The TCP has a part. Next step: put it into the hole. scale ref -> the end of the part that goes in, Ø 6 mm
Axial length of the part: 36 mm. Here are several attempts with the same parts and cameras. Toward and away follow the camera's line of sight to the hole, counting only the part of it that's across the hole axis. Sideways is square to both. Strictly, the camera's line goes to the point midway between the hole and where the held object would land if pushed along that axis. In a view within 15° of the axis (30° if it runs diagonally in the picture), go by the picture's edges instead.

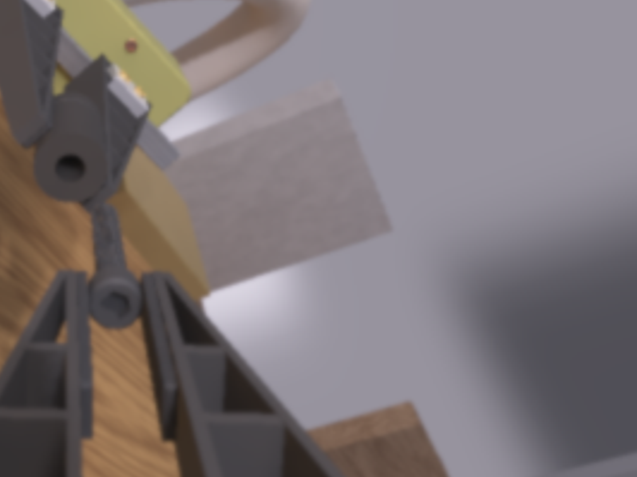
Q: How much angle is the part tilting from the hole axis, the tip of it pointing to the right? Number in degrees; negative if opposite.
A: 0
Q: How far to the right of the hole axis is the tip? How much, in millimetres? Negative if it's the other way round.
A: 6.7
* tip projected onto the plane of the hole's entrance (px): (101,189)

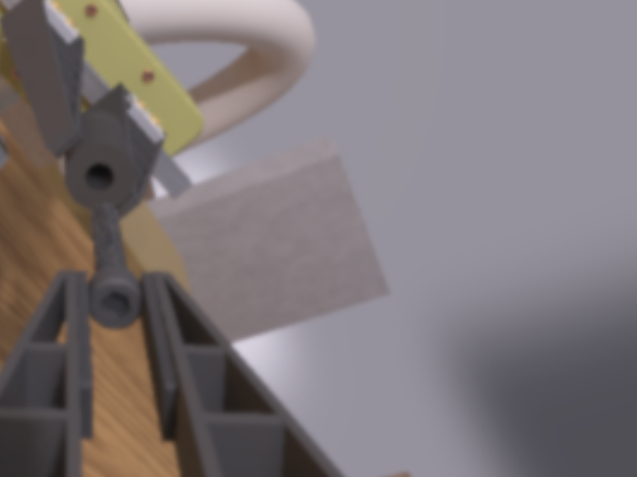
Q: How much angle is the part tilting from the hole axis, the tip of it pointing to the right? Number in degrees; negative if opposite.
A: 0
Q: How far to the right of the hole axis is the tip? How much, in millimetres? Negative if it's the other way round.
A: 0.0
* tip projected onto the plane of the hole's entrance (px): (99,177)

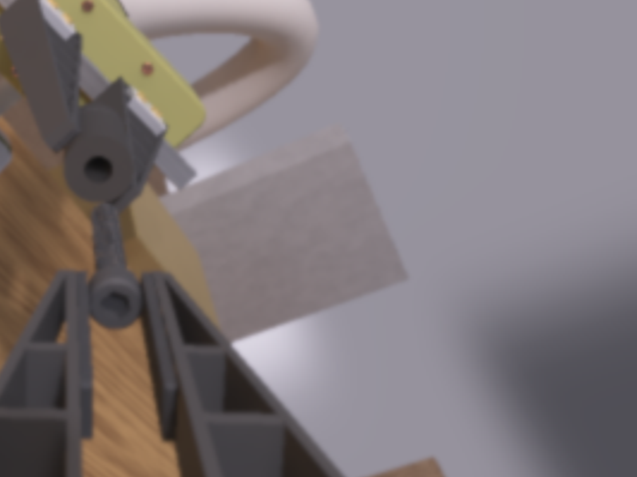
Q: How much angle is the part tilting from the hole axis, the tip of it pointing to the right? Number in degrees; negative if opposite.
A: 0
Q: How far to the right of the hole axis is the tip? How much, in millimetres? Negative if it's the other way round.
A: 0.0
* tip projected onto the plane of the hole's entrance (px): (99,176)

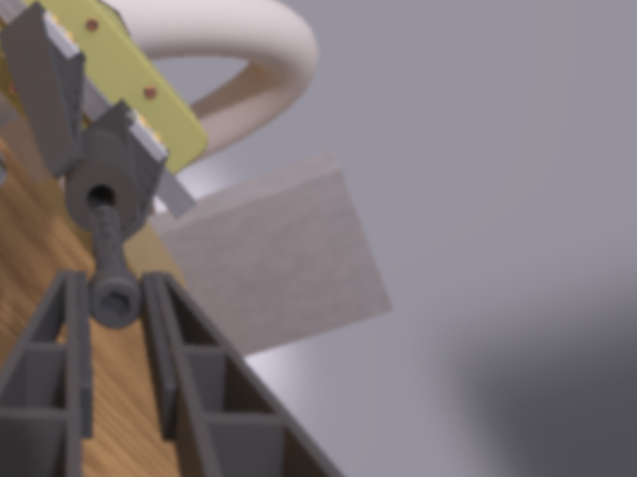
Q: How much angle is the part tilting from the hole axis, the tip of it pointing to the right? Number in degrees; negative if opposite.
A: 0
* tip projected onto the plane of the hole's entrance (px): (101,193)

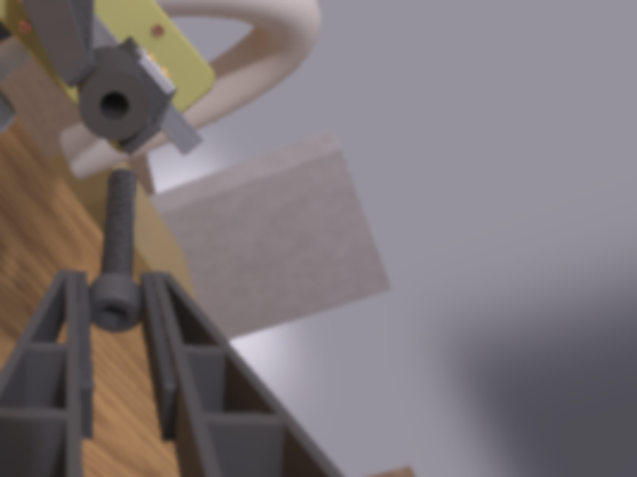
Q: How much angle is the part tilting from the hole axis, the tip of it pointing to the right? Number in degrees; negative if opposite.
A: 10
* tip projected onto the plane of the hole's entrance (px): (115,143)

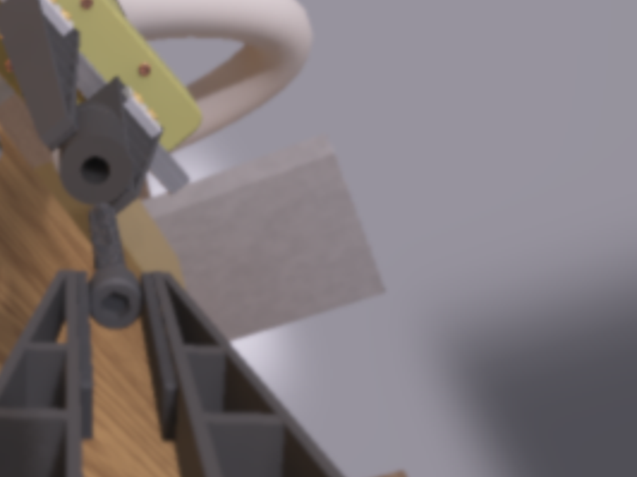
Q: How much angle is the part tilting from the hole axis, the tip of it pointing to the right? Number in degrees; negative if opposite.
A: 0
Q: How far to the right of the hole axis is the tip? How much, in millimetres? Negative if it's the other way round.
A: 0.2
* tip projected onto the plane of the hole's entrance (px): (98,186)

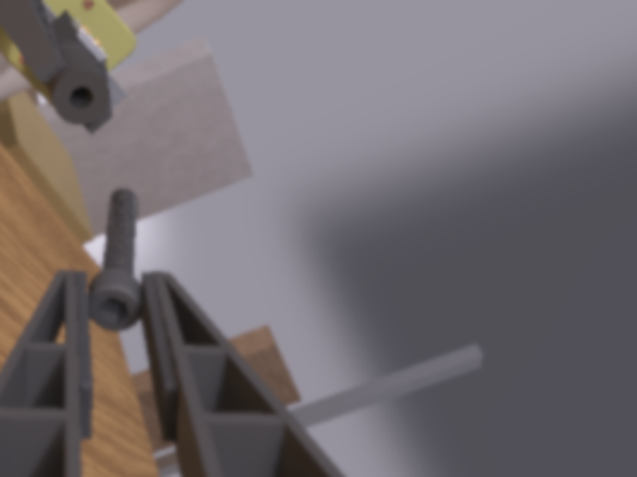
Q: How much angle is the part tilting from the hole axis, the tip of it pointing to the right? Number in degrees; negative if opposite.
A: 15
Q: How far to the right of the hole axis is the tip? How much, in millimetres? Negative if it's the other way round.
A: -1.3
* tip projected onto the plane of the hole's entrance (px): (72,90)

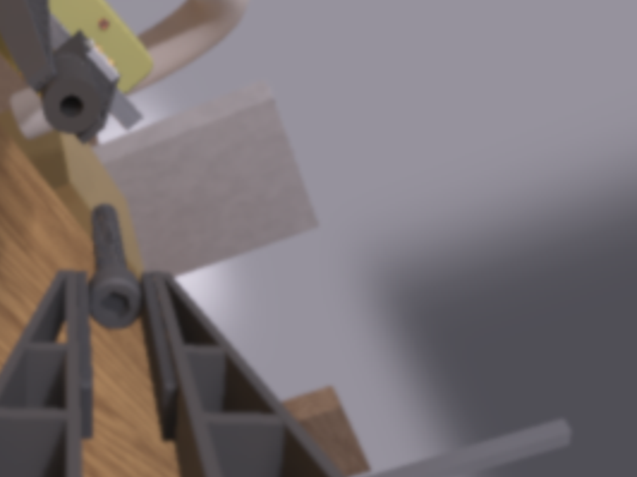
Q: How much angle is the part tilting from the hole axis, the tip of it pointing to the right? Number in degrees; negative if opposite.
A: 3
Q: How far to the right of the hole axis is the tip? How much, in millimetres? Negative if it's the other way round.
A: 1.0
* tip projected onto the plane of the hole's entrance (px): (77,115)
